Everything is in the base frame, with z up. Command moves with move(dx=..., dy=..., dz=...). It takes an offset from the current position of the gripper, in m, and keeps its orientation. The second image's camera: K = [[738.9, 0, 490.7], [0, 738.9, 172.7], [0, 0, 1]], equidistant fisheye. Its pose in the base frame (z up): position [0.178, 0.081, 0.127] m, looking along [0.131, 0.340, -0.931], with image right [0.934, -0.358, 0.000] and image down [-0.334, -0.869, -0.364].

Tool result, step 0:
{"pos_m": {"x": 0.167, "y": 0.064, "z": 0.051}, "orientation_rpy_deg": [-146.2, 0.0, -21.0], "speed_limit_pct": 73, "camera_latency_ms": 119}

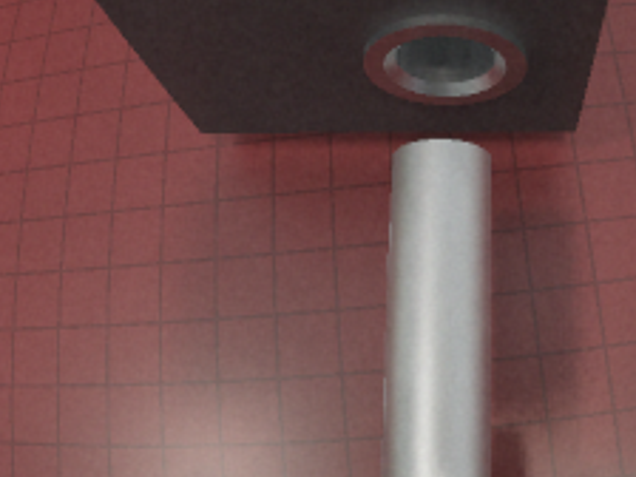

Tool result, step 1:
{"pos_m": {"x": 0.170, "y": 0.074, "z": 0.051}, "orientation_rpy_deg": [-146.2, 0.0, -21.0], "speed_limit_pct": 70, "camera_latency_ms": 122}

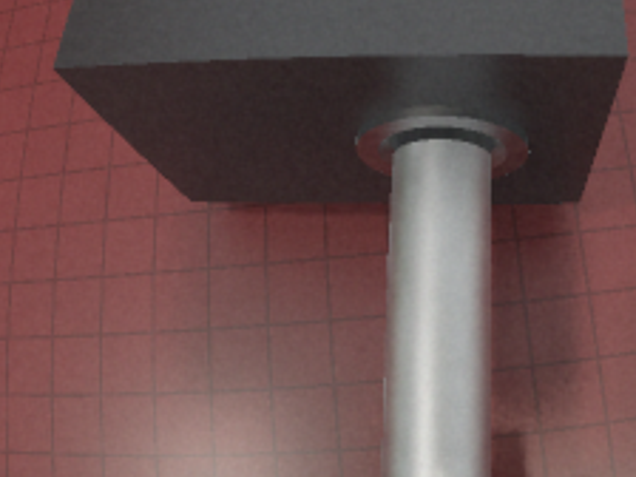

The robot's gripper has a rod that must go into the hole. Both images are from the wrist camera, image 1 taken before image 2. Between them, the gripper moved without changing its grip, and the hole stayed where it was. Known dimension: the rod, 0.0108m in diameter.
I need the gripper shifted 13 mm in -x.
move(dx=-0.013, dy=0.000, dz=0.000)
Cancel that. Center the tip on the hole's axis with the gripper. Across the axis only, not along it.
move(dx=0.000, dy=0.000, dz=0.000)
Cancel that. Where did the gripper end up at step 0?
{"x": 0.167, "y": 0.064, "z": 0.051}
